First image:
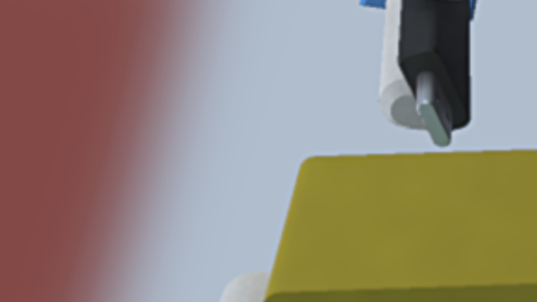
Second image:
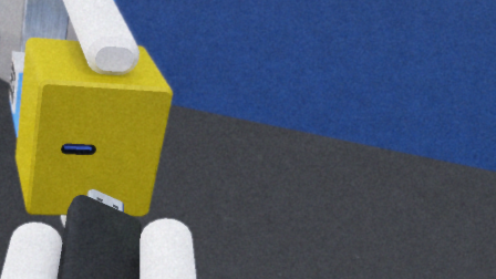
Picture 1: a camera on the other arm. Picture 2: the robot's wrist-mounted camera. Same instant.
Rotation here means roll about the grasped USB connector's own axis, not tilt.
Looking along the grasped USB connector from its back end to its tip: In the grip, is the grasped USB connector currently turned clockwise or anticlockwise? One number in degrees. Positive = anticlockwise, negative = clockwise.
-30

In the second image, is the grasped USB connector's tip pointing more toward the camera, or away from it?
away
